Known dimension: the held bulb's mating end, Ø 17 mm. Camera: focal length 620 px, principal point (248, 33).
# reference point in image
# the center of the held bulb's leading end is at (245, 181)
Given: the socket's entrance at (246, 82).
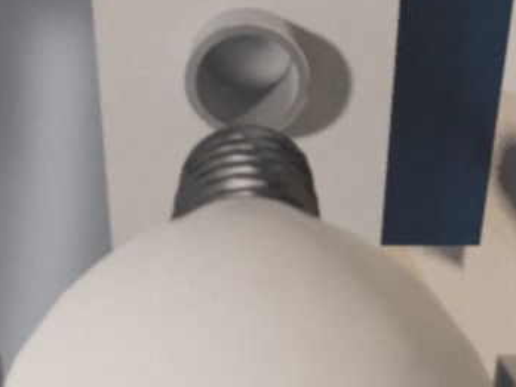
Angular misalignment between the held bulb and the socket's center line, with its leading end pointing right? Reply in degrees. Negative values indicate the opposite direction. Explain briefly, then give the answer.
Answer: Leading end at (245, 181)
20 mm back along its center line: (246, 293)
If it were straight, that would be at (244, 295)
The difference has a component of 2.2 px right
At about 10.6 px/mm, that's 2.2 / 10.6 = 0.2 mm
Its tail end leans asin(0.2 / 20) = 1° that way, so its leading end points left
Answer: -1
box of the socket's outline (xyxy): [195, 34, 297, 128]
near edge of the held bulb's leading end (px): (246, 126)
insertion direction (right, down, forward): [0.00, -0.31, 0.95]
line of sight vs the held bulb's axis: 31°
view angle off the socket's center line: 23°
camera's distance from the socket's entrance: 11.0 cm
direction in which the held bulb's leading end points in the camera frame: [-0.01, -0.30, 0.95]
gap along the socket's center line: 33.2 mm
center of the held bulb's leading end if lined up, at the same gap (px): (245, 185)
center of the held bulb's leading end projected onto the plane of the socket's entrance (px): (246, 80)
